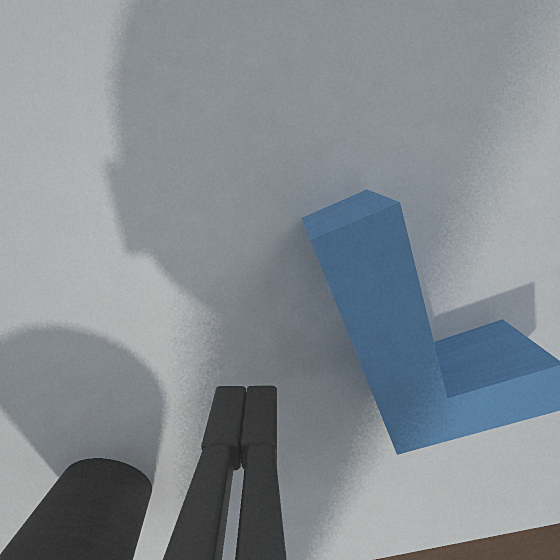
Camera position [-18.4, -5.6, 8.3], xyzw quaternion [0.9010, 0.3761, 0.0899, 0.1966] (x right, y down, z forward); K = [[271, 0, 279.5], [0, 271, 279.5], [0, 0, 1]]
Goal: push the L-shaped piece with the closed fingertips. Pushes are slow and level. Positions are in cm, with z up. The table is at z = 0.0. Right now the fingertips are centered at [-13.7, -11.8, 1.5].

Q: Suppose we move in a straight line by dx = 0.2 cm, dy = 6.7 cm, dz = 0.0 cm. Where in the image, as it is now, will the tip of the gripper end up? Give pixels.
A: [413, 277]

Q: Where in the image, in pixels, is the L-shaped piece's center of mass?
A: [412, 346]

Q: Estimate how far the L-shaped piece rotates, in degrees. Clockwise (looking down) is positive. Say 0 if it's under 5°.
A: 38
